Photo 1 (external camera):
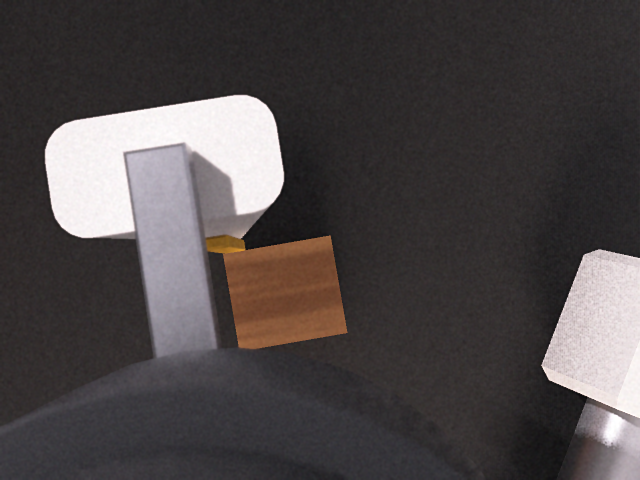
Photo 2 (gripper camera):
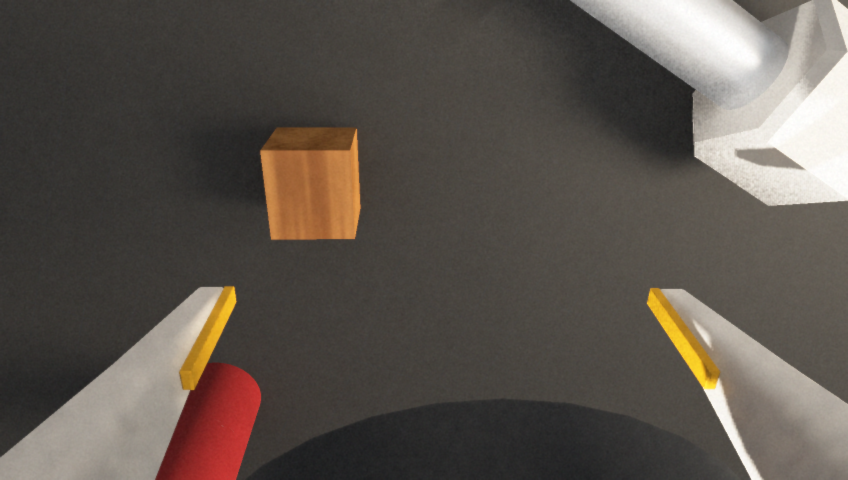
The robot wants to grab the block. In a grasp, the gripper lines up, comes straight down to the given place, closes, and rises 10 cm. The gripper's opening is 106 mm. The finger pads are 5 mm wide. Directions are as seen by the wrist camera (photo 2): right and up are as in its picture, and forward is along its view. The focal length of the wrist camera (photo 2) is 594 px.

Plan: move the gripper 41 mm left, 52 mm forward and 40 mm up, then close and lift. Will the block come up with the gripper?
Yes

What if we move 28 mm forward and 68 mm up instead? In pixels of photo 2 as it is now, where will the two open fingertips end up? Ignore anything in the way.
(265, 60) and (613, 66)

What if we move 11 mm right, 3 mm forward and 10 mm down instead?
(279, 333) and (684, 334)
